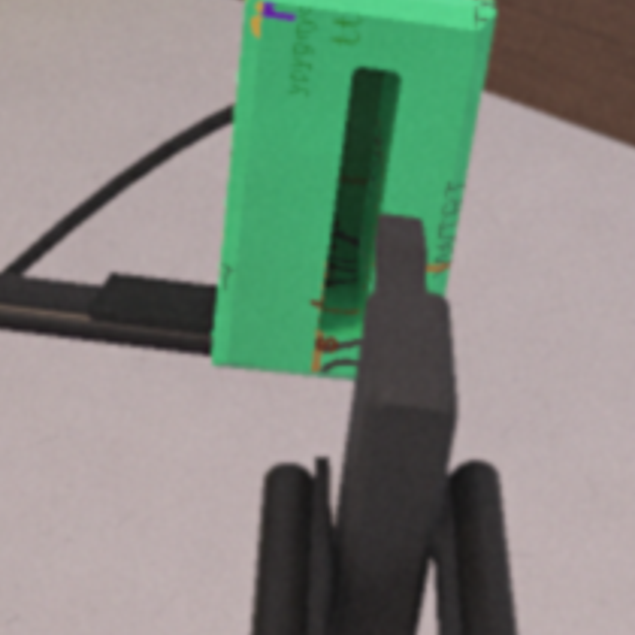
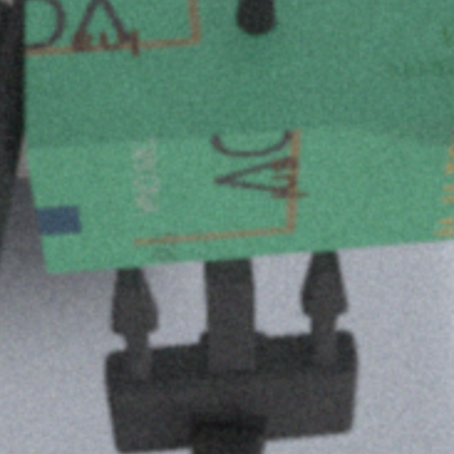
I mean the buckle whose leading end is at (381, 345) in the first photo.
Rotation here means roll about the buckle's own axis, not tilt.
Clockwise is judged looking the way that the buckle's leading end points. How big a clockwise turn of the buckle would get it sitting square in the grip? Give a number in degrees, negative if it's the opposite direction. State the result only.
-9

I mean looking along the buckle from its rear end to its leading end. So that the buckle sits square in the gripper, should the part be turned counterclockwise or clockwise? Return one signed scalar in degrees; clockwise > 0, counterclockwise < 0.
-9

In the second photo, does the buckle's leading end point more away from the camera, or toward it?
toward
